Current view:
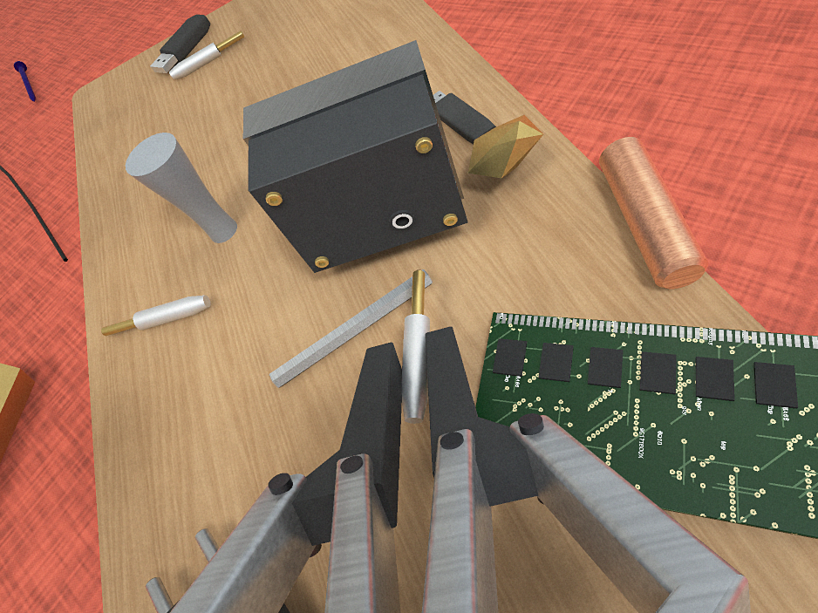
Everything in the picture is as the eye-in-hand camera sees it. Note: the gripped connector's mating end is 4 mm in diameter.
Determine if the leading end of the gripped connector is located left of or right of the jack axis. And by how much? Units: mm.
Right, 1.8 mm
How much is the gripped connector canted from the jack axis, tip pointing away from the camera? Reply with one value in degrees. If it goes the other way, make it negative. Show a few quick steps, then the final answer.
Tip at (418, 272)
30 mm back along its center line: (416, 355)
If it were straight, that would be at (436, 352)
The difference has a component of 0.7 px farther from the camera
At about 1.56 px/mm, that's 0.7 / 1.56 = 0.4 mm
Its rear end leans asin(0.4 / 30) = 1° that way, so its tip points closer to the camera
Answer: -1
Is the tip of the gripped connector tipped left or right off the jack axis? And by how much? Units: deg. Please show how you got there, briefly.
Tip at (418, 272)
30 mm back along its center line: (416, 355)
If it were straight, that would be at (436, 352)
The difference has a component of 20.7 px left
At about 3.38 px/mm, that's 20.7 / 3.38 = 6.1 mm
Its rear end leans asin(6.1 / 30) = 12° that way, so its tip points right
Answer: Right, 12 degrees
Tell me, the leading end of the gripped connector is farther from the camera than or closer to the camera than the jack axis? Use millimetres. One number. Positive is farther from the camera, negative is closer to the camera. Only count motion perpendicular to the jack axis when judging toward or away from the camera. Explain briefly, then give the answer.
Tip at (418, 272), jack at (402, 221)
Gap along the axis ≈ 17.8 mm
Pushed straight in, it lands at (410, 231)
Its miss has a component of 11.5 px farther from the camera
Scale that way ≈ 1.97 px/mm
Offset = 11.5 / 1.97 = 5.8 mm
Answer: 5.8
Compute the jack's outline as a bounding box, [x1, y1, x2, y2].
[395, 216, 409, 226]
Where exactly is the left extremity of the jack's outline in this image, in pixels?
(395, 222)
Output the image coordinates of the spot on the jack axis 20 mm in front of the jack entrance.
(412, 268)
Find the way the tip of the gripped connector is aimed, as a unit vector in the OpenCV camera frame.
[0.04, -0.86, 0.51]
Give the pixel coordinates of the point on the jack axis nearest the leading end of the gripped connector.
(411, 262)
